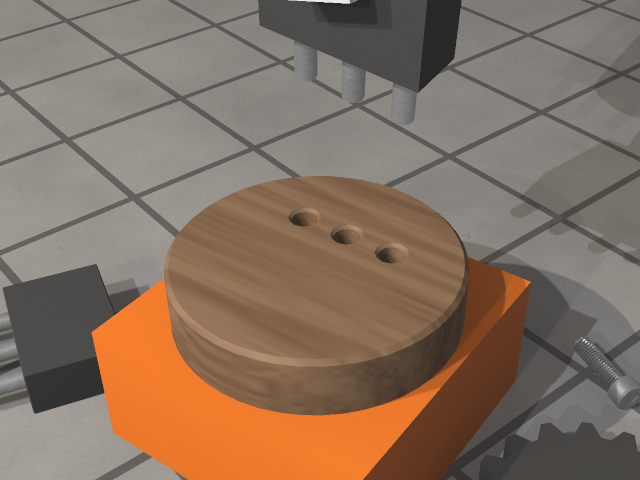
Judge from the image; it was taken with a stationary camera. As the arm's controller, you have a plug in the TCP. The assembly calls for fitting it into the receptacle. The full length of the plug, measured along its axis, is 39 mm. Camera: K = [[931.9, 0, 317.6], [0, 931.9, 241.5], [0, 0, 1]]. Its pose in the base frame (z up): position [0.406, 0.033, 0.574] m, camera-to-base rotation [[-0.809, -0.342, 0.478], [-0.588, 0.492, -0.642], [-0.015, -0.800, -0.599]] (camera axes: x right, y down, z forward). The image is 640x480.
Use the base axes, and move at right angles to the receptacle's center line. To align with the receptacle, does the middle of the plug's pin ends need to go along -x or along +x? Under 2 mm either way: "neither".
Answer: neither
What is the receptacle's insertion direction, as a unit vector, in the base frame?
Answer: [0.00, 0.00, -1.00]
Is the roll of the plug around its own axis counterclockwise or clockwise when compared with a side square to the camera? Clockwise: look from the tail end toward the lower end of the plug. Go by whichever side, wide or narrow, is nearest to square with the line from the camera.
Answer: clockwise
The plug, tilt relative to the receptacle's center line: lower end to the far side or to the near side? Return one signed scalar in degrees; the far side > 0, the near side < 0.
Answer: +10
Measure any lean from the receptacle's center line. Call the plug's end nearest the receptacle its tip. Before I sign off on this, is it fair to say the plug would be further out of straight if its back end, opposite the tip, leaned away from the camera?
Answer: No
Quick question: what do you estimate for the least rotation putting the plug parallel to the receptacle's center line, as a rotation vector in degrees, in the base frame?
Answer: [8, 7, 0]
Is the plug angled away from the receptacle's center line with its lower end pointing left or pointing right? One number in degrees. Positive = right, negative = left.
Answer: -1
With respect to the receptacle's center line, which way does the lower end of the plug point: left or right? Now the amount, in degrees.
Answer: left, 1°
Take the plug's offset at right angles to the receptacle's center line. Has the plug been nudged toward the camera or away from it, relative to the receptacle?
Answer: Away from it
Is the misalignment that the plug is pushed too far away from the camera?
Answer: Yes
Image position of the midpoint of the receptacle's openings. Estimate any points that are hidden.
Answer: (347, 234)
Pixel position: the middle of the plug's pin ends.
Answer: (353, 95)
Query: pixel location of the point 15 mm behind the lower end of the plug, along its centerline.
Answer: (355, 33)
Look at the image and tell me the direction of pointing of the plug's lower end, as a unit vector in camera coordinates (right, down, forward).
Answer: [0.00, 0.68, 0.73]
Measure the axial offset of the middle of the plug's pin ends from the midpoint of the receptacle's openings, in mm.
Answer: 35 mm
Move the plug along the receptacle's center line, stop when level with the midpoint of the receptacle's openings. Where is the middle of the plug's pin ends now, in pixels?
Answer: (351, 231)
